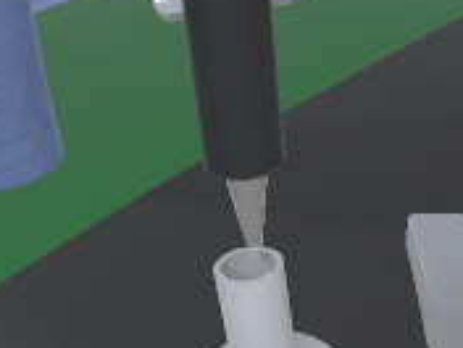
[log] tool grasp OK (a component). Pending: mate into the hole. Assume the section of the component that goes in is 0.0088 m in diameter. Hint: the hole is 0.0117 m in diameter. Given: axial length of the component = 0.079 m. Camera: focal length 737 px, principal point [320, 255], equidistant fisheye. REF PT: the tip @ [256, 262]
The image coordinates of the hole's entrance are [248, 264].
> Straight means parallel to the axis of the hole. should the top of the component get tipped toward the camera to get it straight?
yes

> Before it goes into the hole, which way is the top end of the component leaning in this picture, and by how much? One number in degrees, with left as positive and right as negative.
-1.8°

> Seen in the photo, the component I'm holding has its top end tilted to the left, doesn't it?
No

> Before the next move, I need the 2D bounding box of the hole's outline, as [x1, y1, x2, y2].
[220, 249, 276, 280]

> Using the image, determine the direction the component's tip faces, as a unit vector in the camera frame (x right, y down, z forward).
[0.07, 0.87, 0.49]

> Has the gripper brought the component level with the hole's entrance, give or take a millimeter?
yes

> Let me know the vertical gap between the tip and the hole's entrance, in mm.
0 mm

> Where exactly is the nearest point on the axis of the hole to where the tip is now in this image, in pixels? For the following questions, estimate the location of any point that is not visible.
[248, 264]

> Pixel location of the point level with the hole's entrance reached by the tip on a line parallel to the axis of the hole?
[257, 263]

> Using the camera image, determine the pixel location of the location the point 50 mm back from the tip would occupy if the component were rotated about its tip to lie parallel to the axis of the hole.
[220, 22]
